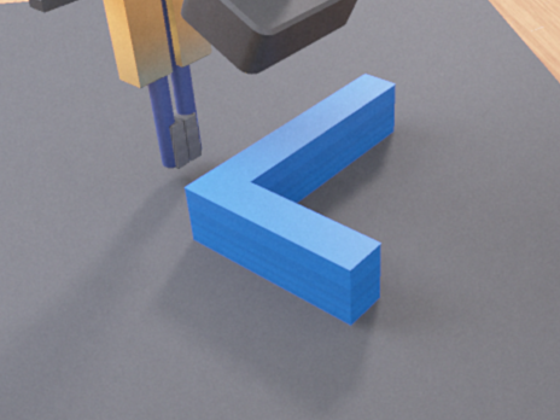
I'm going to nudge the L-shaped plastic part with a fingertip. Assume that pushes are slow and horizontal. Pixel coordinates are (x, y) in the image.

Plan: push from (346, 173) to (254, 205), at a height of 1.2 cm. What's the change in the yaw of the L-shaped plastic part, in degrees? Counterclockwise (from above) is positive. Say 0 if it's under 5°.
0
